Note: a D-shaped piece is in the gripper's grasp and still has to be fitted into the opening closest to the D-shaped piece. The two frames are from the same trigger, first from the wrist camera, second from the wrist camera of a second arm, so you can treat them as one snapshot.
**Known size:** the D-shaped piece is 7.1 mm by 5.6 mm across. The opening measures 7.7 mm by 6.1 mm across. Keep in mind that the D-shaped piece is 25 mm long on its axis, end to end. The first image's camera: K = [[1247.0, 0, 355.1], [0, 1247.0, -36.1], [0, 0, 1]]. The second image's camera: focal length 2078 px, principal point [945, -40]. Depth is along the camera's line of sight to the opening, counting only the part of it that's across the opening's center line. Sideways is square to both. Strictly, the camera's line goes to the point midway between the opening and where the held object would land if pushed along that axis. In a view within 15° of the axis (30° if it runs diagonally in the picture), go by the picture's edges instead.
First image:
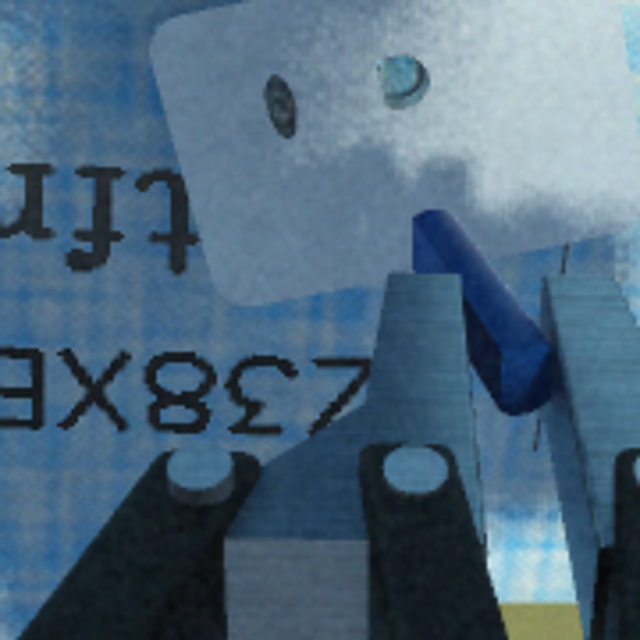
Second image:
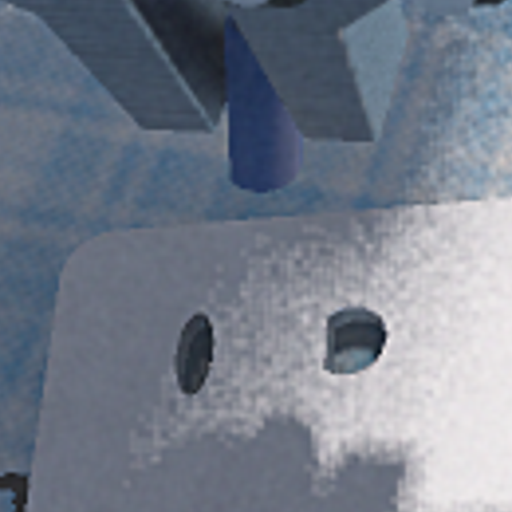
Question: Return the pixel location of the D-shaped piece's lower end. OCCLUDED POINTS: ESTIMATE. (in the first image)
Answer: [430, 240]

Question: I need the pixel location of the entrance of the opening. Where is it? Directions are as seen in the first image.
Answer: [399, 83]

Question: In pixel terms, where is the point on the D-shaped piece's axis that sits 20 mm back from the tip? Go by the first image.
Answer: [502, 346]

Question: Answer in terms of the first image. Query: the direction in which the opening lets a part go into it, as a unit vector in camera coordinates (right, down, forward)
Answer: [-0.06, -0.34, 0.94]

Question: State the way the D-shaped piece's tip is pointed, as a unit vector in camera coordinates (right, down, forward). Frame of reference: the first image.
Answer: [-0.26, -0.27, 0.93]

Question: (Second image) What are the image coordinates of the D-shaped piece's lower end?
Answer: [262, 158]

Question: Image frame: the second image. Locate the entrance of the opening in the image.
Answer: [348, 339]

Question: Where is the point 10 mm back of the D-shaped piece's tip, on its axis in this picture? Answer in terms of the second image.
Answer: [261, 99]

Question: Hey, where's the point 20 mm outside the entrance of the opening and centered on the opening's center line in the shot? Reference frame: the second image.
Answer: [307, 252]

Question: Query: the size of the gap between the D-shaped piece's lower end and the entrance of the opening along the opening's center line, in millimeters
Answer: 38 mm

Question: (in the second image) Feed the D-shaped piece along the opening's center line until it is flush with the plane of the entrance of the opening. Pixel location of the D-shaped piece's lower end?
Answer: [347, 340]

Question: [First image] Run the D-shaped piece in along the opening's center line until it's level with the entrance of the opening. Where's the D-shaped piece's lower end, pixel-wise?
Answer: [398, 83]

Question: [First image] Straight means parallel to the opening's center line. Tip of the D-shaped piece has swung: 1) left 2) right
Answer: 1

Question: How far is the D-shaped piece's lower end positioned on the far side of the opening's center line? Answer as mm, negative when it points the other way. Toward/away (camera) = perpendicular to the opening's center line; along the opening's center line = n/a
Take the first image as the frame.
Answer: 0

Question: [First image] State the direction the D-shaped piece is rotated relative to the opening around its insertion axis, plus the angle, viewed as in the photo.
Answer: clockwise, 12°

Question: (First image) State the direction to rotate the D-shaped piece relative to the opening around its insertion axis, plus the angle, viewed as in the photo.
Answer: counterclockwise, 12°

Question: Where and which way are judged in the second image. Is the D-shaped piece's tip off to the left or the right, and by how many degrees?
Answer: The left, 12°

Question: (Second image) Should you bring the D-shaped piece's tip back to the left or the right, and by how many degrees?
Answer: The right, 12°
